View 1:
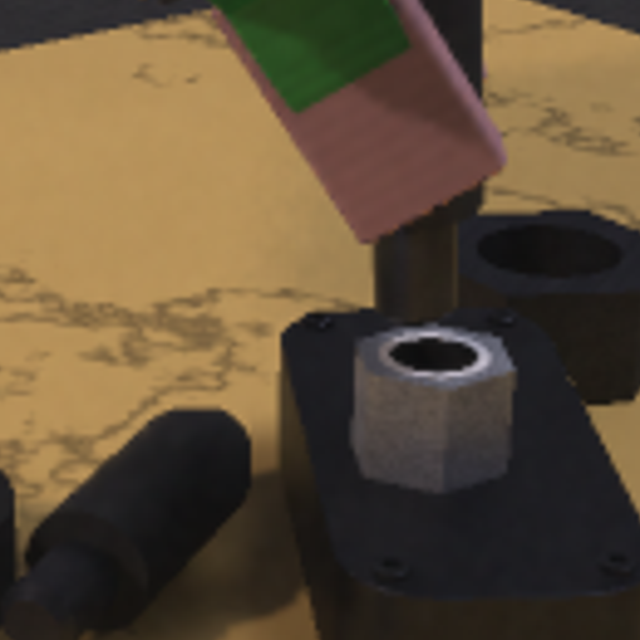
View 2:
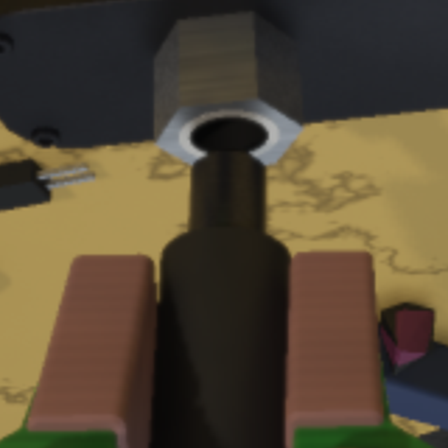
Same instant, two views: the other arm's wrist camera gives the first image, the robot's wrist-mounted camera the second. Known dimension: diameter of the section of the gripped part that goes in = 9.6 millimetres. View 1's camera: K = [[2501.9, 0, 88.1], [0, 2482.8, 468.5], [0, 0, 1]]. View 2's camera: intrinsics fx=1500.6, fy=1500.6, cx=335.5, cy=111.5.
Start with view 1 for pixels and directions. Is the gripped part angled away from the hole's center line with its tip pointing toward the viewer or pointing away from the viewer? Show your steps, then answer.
Tip at [416, 314]
10 mm back along its center line: [414, 234]
If it were straight, that would be at [421, 232]
The difference has a component of 2.0 px toward the viewer
At about 3.14 px/mm, that's 2.0 / 3.14 = 0.6 mm
Its tail end leans asin(0.6 / 10) = 3° that way, so its tip points away from the viewer
So: away
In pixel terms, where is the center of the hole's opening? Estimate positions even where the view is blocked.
[434, 355]
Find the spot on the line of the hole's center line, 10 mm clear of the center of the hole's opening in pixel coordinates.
[438, 274]
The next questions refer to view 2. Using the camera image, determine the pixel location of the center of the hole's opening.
[229, 136]
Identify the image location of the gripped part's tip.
[229, 162]
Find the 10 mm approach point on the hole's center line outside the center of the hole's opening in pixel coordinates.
[232, 205]
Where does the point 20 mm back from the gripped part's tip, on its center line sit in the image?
[225, 304]
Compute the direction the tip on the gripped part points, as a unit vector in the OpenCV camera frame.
[-0.02, -0.81, 0.58]
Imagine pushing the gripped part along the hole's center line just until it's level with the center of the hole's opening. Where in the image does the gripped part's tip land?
[228, 127]
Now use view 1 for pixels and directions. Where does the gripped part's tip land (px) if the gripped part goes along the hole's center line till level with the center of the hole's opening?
[414, 355]
